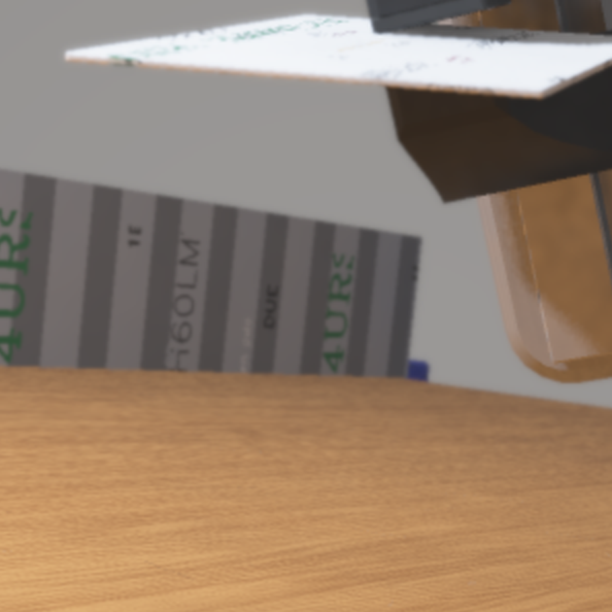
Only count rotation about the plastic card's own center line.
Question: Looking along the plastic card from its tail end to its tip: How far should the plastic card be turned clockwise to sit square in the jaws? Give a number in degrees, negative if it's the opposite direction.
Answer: 16
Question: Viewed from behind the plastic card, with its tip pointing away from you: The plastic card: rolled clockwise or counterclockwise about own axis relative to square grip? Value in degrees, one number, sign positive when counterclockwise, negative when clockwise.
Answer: 16
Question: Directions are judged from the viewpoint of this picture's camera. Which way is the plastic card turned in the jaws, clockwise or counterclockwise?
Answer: Clockwise
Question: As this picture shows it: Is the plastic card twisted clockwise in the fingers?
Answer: Yes
